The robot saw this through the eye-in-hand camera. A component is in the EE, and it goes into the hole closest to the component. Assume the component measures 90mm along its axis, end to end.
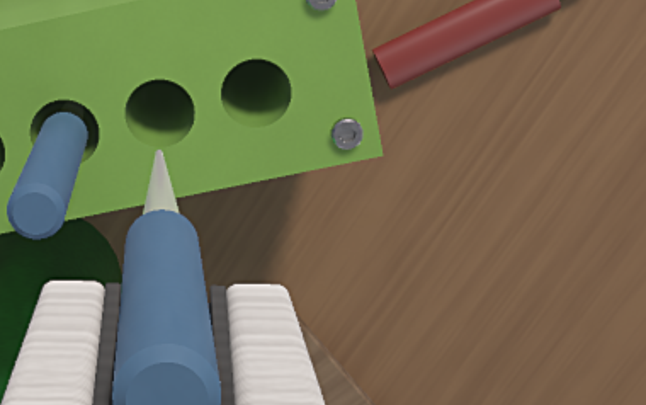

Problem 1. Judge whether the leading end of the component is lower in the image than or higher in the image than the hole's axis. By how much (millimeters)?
lower, 2.1 mm
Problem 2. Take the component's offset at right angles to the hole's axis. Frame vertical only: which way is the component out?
Toward the bottom
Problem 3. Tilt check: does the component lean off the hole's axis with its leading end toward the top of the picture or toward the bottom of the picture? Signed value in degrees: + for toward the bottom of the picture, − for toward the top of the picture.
5
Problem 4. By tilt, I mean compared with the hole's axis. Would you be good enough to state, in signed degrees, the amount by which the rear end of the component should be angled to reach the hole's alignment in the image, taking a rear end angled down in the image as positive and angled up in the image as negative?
+5°
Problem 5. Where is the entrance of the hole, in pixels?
[159, 113]
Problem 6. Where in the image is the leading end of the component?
[159, 153]
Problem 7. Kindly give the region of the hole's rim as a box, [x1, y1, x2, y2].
[124, 79, 194, 147]
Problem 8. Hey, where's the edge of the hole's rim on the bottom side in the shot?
[159, 147]
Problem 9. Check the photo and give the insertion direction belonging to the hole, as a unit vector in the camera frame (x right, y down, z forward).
[0.02, -0.23, 0.97]
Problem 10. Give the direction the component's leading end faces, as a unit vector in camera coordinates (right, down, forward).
[0.00, -0.14, 0.99]
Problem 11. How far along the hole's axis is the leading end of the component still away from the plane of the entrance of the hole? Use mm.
Unclear when looking along the axis: about 13 to 32 mm. A look from the side would help.
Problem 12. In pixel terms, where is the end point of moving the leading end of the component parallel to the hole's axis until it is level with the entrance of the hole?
[160, 125]
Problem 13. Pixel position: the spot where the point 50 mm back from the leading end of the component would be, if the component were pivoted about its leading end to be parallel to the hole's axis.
[153, 282]
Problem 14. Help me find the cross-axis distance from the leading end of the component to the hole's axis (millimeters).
2.1 mm
